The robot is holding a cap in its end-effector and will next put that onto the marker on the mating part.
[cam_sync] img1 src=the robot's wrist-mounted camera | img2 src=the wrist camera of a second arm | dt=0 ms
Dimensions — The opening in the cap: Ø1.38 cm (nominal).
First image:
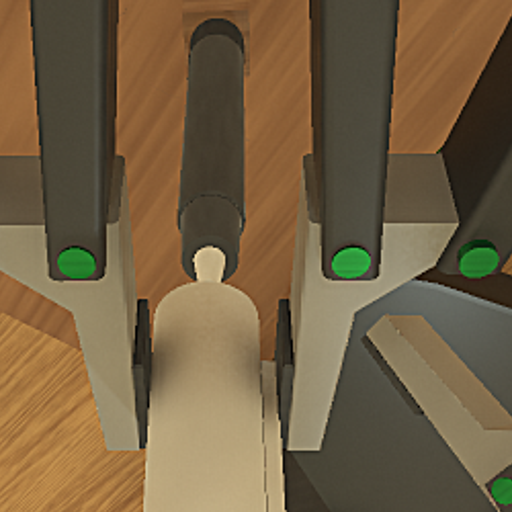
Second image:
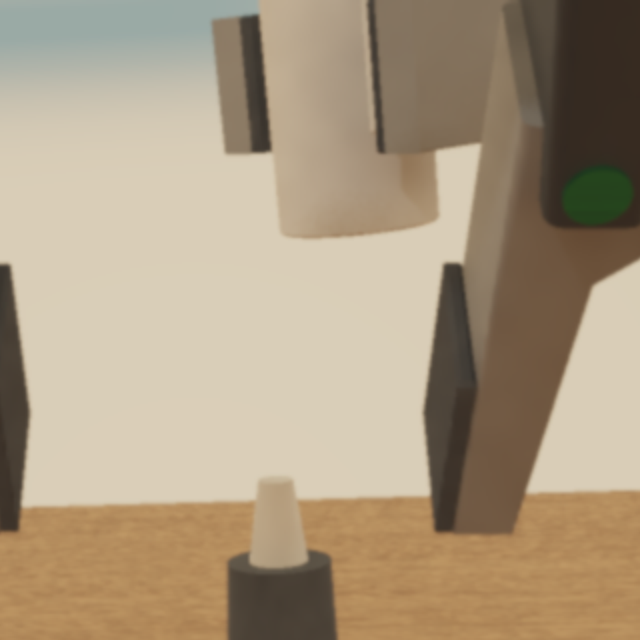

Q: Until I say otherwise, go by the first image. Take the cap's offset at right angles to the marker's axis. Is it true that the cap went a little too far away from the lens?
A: No
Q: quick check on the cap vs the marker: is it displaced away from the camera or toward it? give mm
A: toward the camera, 12.3 mm
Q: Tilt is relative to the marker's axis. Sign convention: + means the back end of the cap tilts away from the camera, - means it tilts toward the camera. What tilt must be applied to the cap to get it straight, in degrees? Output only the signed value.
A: -4
